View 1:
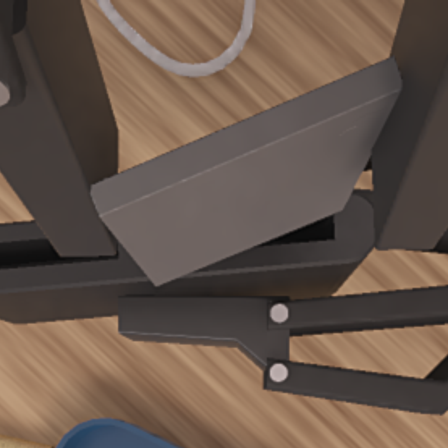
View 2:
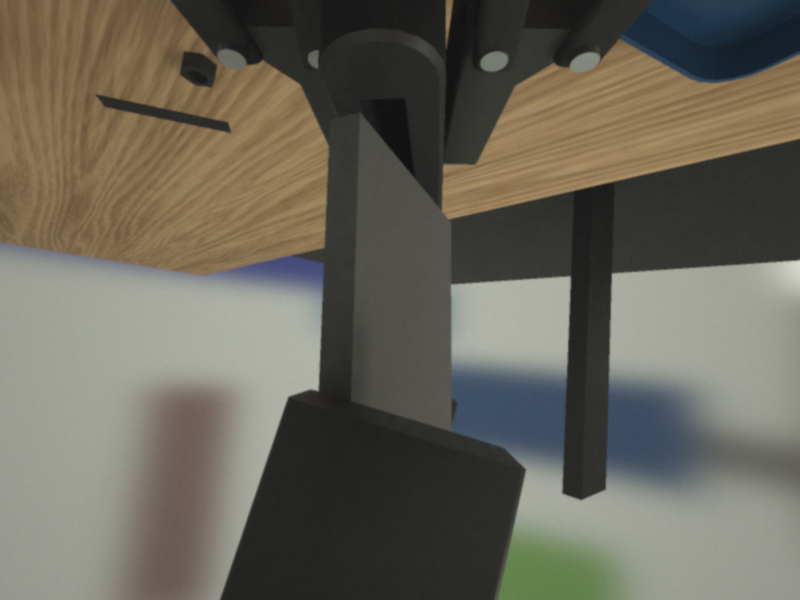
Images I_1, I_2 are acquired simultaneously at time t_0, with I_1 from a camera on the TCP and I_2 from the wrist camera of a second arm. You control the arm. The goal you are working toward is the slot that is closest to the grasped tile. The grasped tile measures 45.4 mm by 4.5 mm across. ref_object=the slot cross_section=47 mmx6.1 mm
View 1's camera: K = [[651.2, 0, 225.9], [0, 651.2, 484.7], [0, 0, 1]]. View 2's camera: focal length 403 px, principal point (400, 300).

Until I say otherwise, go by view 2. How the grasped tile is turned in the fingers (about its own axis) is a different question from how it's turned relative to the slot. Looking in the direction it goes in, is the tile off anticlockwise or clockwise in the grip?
anticlockwise

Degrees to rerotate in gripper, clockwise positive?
+21°

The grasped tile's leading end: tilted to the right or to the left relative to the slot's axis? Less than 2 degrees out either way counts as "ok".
ok

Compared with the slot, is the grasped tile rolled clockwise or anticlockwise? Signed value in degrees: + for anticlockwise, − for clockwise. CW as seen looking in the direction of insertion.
17

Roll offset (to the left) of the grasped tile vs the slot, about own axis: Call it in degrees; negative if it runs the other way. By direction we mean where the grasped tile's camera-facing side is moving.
17

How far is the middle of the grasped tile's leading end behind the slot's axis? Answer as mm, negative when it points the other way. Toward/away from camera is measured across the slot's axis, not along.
-2.9

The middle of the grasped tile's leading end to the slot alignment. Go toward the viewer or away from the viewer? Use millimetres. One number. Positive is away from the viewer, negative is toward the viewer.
2.9
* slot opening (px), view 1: (232, 235)
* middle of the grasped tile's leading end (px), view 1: (244, 239)
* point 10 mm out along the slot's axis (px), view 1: (231, 223)
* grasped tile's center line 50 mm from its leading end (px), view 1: (243, 159)
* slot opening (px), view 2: (398, 176)
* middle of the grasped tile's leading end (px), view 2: (406, 183)
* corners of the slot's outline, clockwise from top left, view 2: (359, 99), (405, 97), (420, 218), (395, 218)
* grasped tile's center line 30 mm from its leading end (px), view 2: (404, 349)
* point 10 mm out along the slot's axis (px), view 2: (398, 227)
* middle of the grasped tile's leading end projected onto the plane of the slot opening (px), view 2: (407, 170)
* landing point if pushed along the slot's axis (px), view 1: (244, 242)

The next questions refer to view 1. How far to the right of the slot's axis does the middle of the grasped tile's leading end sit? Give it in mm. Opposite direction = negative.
2.9

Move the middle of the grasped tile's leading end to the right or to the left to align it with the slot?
left
